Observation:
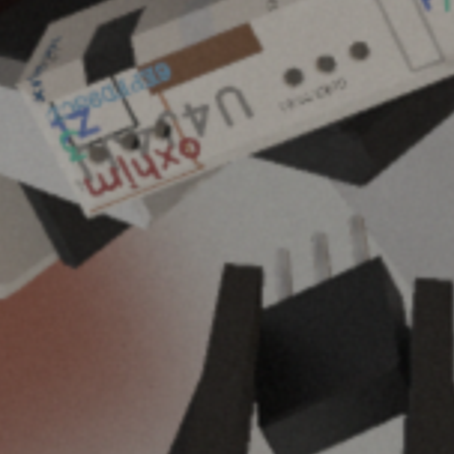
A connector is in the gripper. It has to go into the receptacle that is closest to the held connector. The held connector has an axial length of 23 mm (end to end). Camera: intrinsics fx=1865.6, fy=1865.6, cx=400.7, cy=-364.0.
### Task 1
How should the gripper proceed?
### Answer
Tilt the connector's back end 10° left, pivoting on its tip. Move the connector 2 mm left and 5 mm closer to the camera. Then push it straight in.

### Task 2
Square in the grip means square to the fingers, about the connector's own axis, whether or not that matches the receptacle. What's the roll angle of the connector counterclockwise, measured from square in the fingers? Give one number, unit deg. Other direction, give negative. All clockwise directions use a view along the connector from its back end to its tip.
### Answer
28

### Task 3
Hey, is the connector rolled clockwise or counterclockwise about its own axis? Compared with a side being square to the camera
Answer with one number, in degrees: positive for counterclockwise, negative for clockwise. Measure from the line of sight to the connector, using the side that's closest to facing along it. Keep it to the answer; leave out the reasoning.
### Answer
19

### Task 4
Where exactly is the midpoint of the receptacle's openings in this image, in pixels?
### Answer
[326, 64]

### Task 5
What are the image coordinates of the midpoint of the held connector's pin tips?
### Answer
[319, 237]

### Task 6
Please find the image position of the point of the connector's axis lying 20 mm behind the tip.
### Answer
[337, 389]

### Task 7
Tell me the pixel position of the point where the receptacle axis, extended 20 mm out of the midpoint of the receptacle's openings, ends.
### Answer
[304, 170]

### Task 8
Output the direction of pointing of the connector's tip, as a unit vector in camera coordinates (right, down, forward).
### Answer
[-0.11, -0.26, 0.96]

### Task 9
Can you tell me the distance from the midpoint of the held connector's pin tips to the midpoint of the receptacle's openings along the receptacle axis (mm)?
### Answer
21 mm

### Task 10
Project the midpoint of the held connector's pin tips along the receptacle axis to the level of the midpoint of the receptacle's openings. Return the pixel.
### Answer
[340, 120]

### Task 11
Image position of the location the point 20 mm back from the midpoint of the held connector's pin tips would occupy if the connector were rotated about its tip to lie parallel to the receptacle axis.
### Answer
[292, 381]
